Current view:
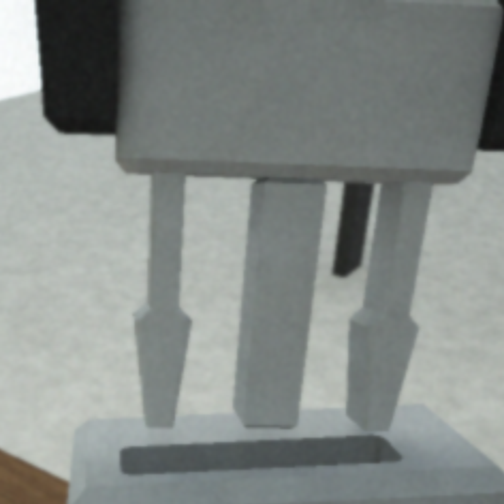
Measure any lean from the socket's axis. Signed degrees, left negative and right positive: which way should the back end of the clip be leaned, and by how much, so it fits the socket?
-2.7°

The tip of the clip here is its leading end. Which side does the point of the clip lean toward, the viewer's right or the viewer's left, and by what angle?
The viewer's left, 2.7°

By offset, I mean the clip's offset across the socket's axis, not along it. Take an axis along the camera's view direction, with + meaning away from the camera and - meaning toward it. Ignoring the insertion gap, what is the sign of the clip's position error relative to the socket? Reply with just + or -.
+

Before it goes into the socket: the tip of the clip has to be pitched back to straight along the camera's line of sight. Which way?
Away from the lens

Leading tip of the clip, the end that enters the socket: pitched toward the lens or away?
Toward the lens
